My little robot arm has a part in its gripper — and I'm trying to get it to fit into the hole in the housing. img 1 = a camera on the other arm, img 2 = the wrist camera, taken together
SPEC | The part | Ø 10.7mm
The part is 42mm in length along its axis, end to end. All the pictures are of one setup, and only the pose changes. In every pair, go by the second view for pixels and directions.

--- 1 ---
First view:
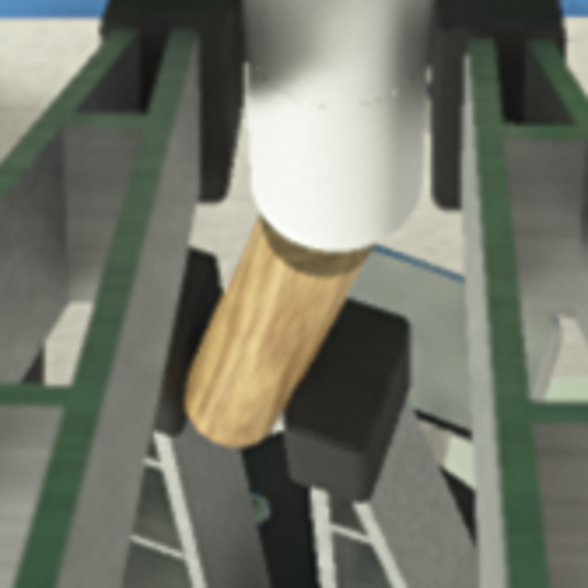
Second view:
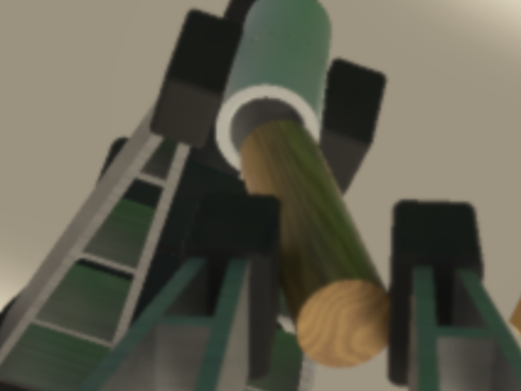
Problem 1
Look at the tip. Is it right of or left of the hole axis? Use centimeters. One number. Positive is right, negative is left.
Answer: 0.22
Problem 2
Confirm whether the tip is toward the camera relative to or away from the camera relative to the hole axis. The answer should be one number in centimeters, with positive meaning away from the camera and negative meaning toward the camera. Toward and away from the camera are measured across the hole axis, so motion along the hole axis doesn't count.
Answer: -0.26
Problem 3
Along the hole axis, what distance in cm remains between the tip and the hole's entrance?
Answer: 1.20 cm

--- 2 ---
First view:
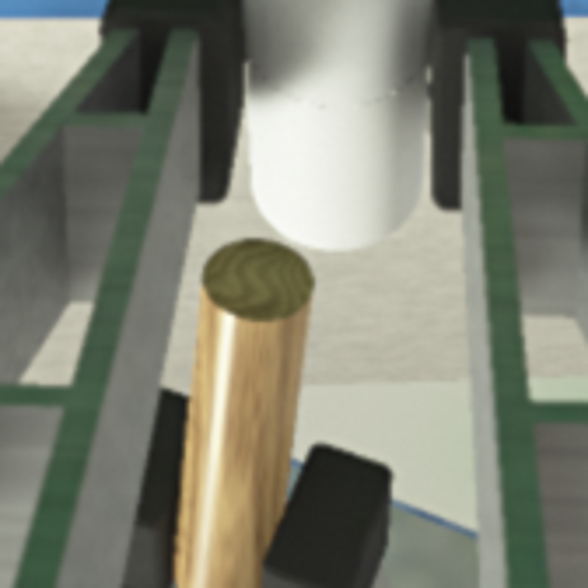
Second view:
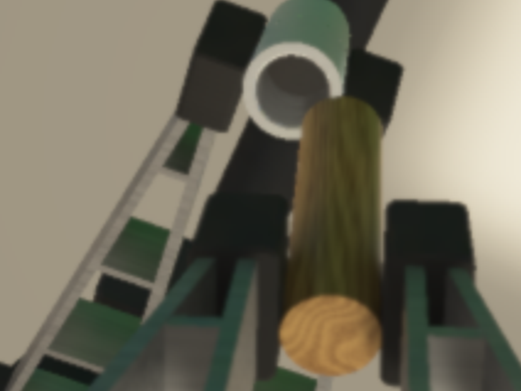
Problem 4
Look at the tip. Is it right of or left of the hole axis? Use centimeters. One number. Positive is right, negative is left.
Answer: 0.80
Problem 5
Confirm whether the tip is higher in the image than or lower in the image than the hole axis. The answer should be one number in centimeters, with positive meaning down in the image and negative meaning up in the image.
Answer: 0.00
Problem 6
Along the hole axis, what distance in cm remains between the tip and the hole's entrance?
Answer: 2.16 cm

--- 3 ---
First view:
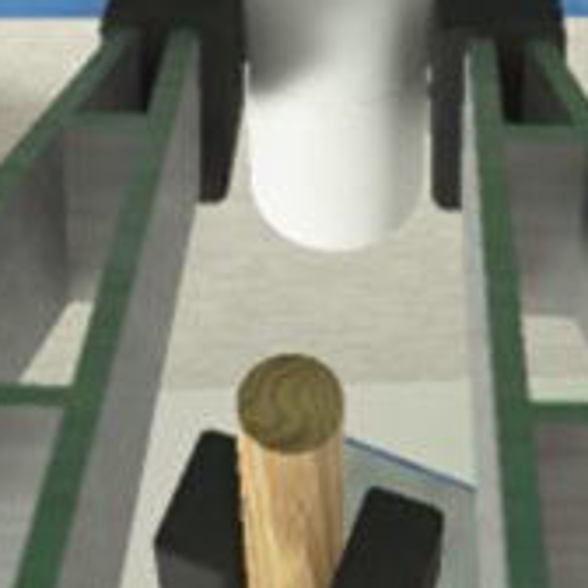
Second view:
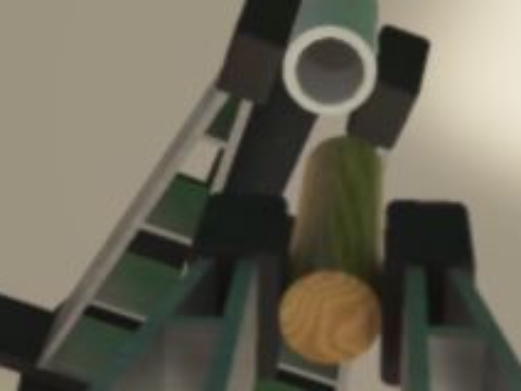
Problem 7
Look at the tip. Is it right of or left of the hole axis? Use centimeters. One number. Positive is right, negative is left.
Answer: 0.39
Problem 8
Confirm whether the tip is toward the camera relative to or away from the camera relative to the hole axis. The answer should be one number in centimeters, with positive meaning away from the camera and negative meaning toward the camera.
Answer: 0.29
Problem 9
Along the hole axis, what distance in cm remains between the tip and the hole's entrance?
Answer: 3.63 cm

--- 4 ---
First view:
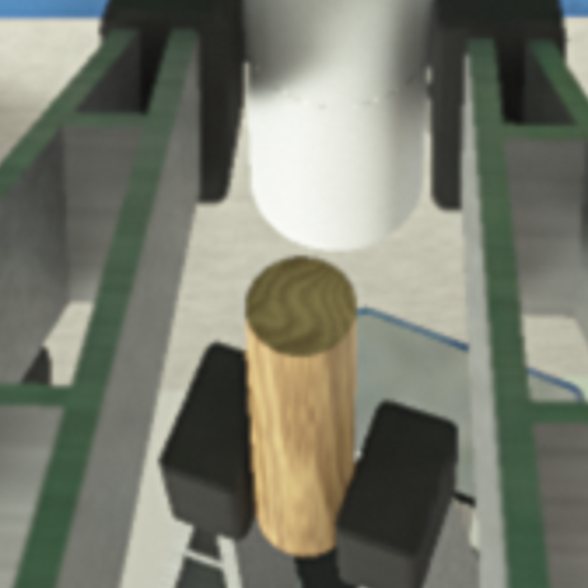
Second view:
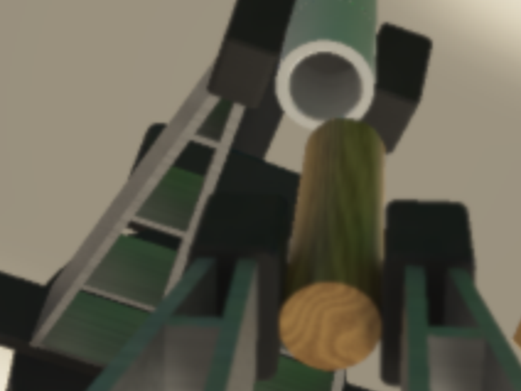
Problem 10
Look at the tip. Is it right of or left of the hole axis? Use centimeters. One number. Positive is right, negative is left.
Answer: 0.38
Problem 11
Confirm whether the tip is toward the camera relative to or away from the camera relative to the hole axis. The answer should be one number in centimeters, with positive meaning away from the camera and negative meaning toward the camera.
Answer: -0.07
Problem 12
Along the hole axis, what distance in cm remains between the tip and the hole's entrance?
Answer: 2.42 cm

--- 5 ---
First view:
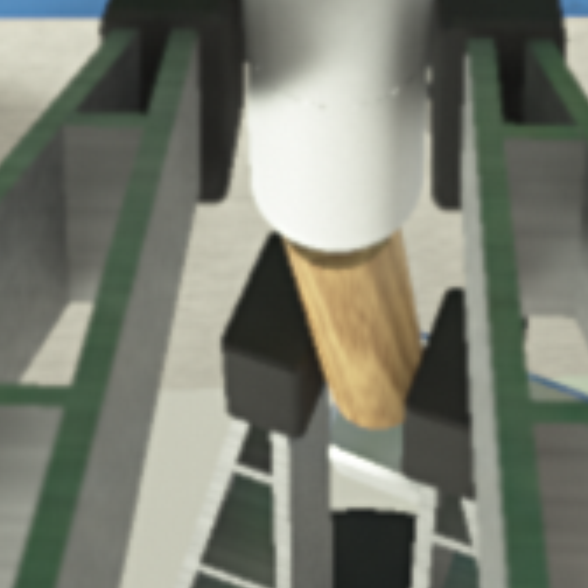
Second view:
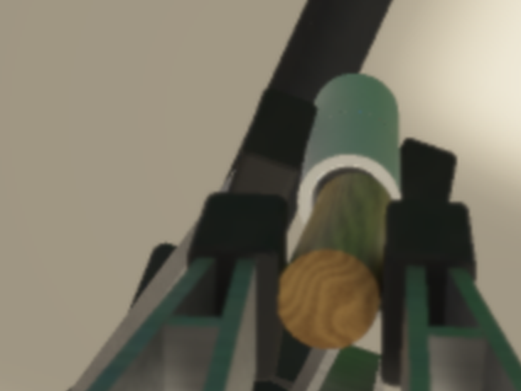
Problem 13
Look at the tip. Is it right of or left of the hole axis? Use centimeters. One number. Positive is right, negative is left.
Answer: 0.10
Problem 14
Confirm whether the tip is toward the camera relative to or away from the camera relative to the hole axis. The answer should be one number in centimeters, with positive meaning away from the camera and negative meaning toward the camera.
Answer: -0.35
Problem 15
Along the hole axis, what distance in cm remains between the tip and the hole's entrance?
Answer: 1.17 cm

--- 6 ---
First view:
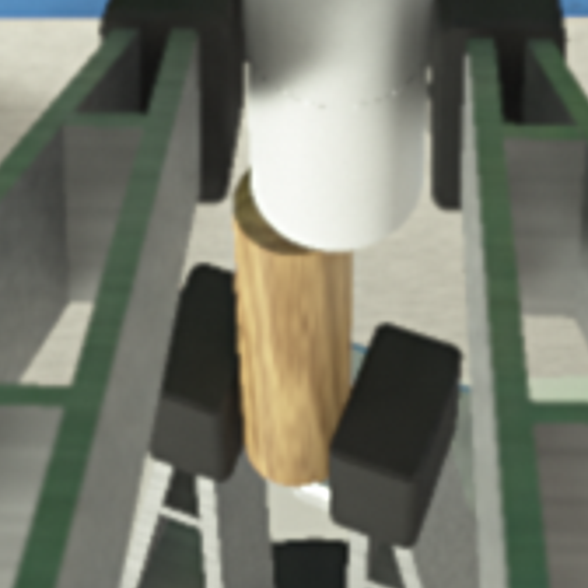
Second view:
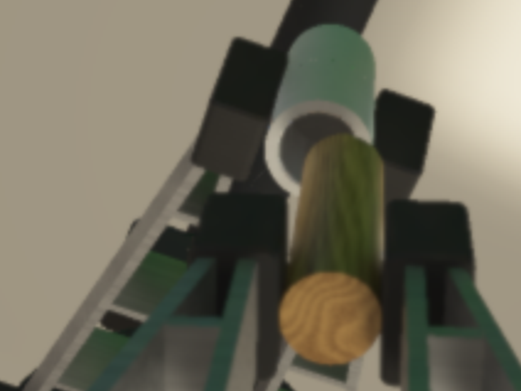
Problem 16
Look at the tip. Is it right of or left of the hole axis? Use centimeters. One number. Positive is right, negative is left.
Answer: 0.37
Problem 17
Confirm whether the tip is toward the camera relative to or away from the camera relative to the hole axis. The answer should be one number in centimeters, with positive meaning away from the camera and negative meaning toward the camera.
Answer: 0.09
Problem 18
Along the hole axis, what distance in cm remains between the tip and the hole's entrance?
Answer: 0.42 cm
